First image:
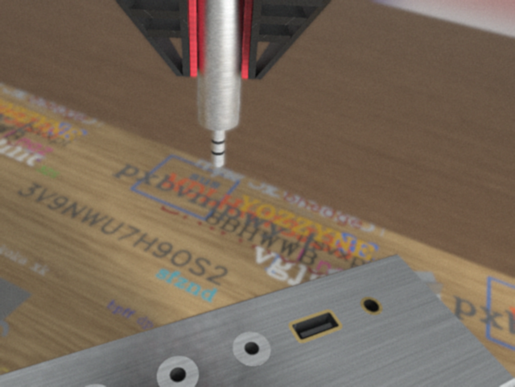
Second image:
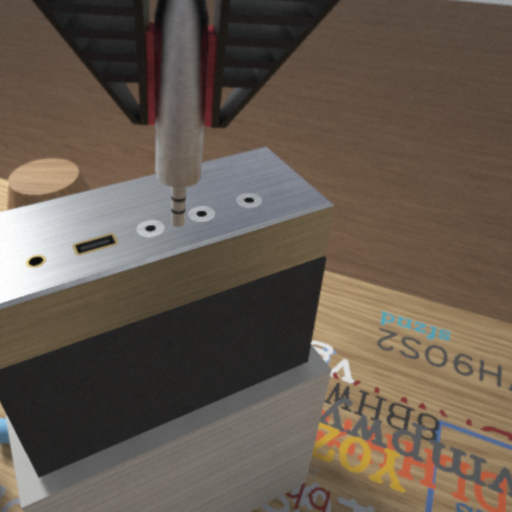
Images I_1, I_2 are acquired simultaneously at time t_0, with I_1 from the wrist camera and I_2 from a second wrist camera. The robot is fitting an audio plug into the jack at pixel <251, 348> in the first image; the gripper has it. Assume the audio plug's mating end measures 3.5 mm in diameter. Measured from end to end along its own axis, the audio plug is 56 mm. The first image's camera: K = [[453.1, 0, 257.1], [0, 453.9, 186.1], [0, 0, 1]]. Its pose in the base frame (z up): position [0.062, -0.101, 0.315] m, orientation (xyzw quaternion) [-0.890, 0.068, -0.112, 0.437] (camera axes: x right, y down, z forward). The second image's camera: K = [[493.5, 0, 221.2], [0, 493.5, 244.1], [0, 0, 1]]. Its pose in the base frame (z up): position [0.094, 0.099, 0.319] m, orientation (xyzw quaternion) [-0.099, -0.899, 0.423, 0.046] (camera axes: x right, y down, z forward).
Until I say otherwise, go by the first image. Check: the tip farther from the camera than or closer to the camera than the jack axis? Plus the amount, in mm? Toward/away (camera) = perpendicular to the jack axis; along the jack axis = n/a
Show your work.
The first image: tip at (217, 164), jack at (251, 348)
The second image: tip at (178, 224), jack at (150, 228)
Let g be the gap along the axis, d the offset away from the first image's camera, and s the offset to the right in the first image
s ≈ -16.2 mm
In the first image it looks 44.1 mm out along the axis: 0.56 g + 0.82 d + 0.1 s = 44.1
In the second image it looks 0.3 mm out along the axis: 0.8 g - 0.59 d + 0.15 s = 0.3
Solving: g = 29.6 mm, d = 35.5 mm
So: 35.5 mm farther
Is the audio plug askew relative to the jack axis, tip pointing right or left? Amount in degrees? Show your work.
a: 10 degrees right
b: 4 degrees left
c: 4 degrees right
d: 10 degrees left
Tip at (217, 164)
30 mm back along its center line: (219, 60)
If it were straight, that would be at (228, 60)
The difference has a component of 8.8 px left
At about 4.26 px/mm, that's 8.8 / 4.26 = 2.1 mm
Its rear end leans asin(2.1 / 30) = 4° that way, so its tip points right
So: c
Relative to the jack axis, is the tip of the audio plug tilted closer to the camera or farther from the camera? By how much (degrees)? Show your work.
Tip at (217, 164)
30 mm back along its center line: (219, 60)
If it were straight, that would be at (228, 60)
The difference has a component of 1.5 px closer to the camera
At about 1.65 px/mm, that's 1.5 / 1.65 = 0.9 mm
Its rear end leans asin(0.9 / 30) = 2° that way, so its tip points farther from the camera
So: 2 degrees farther
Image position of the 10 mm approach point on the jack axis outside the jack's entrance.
(257, 324)
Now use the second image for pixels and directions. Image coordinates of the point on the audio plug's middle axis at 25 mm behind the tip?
(179, 132)
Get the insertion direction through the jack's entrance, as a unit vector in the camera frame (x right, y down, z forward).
[0.00, 0.77, 0.64]
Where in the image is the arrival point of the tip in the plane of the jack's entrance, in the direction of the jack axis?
(183, 305)
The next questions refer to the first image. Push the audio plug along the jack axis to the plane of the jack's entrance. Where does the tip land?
(209, 242)
